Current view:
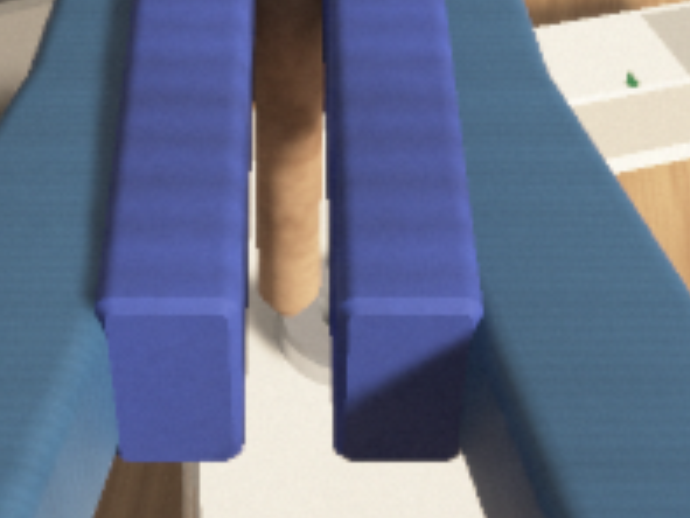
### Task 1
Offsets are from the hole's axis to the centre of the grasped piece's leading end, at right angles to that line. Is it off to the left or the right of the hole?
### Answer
left
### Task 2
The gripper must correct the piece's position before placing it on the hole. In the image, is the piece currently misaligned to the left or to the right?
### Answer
To the left
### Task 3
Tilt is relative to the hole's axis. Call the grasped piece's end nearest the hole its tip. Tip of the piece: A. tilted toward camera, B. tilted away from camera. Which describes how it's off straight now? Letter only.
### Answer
B
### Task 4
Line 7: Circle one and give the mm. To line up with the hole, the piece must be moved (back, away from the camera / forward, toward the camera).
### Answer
Back, away from the camera, 6.5 mm
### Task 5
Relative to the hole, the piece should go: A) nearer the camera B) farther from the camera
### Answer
B
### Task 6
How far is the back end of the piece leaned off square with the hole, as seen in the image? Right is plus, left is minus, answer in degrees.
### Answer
-2°
